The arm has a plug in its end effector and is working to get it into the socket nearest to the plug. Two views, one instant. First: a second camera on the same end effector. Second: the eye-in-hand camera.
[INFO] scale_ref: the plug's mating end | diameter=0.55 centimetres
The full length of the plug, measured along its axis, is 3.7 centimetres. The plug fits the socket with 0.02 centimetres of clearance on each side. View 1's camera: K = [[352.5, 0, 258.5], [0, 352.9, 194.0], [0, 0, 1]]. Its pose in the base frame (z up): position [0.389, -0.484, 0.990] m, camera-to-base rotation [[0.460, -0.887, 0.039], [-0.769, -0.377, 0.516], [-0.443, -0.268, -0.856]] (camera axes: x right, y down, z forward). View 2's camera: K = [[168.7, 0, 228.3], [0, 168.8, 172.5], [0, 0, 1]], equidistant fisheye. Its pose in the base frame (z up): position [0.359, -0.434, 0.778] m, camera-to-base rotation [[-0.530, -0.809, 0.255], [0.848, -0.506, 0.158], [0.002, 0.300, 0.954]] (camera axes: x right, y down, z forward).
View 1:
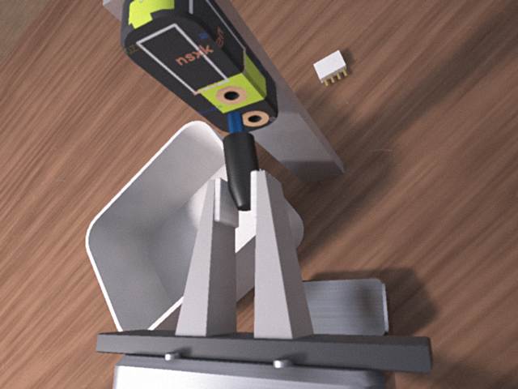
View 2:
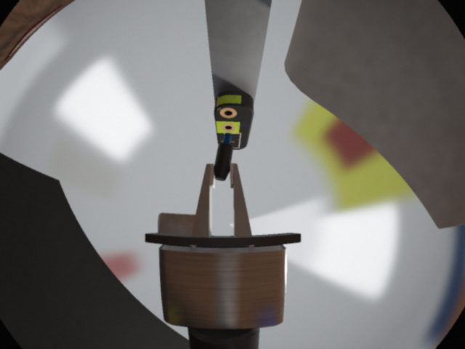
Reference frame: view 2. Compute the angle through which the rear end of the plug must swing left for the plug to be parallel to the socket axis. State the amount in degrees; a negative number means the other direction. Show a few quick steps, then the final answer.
Tip at [228, 133]
30 mm back along its center line: [221, 170]
If it were straight, that would be at [225, 170]
The difference has a component of 3.9 px left
At about 1.42 px/mm, that's 3.9 / 1.42 = 2.7 mm
Its rear end leans asin(2.7 / 30) = 5° that way, so its tip points right
Answer: -5

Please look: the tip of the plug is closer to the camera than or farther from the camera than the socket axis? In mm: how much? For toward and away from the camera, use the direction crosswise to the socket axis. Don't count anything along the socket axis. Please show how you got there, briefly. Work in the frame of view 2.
View 2: tip at [228, 133], socket at [228, 127]
View 1: tip at [234, 114], socket at [231, 95]
Let g be the gap along the axis, d the offset away from view 2's camera, and s the offset to the right in view 2
s ≈ 0.0 mm
In view 2 it looks 4.9 mm out along the axis: 0.84 g + 0.54 d = 4.9
In view 1 it looks 6.7 mm out along the axis: 0.82 g - 0.51 d + 0.26 s = 6.7
Solving: g = 7.0 mm, d = -1.8 mm
Answer: Closer, 1.8 mm
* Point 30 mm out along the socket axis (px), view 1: [235, 170]
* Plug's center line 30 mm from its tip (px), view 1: [245, 189]
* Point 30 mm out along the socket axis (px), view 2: [226, 162]
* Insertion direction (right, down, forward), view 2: [0.05, -0.95, 0.30]
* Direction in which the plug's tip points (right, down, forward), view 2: [0.15, -0.94, 0.29]
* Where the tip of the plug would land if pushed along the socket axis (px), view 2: [228, 126]
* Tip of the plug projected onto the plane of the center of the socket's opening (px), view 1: [233, 98]

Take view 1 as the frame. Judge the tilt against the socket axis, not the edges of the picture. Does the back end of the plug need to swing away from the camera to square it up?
Yes

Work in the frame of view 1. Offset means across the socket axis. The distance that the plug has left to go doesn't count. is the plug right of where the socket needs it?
yes

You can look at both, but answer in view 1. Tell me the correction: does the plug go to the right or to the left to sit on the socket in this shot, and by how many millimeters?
To the left, 0.8 millimeters
